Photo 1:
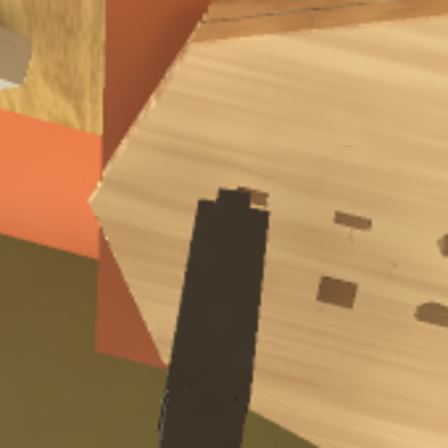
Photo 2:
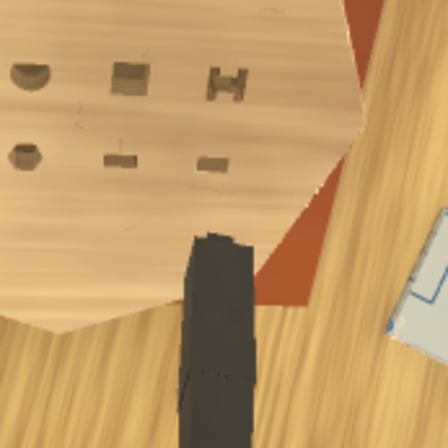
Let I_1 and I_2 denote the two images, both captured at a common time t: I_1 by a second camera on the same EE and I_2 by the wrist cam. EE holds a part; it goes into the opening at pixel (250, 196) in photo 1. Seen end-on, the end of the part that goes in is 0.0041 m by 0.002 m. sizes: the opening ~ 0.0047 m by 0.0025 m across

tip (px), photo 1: (233, 195)
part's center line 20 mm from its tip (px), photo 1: (216, 319)
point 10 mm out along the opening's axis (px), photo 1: (231, 247)
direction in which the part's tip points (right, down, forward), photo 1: [0.04, -0.63, 0.77]
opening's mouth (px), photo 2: (212, 165)
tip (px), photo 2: (219, 239)
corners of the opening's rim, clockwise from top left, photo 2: (198, 157), (229, 158), (226, 172), (196, 171)
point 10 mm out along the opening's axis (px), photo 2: (222, 204)
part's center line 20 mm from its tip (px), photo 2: (217, 328)
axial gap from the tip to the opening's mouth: 8.5 mm
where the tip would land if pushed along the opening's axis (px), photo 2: (210, 205)
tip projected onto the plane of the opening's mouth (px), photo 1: (250, 153)
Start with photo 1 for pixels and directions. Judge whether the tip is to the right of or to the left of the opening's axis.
left
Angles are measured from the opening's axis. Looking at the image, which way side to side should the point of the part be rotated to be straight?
Right
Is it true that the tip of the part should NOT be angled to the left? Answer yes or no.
yes
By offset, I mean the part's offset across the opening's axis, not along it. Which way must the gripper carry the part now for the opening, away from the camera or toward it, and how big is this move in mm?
Away from the camera, 7.2 mm.
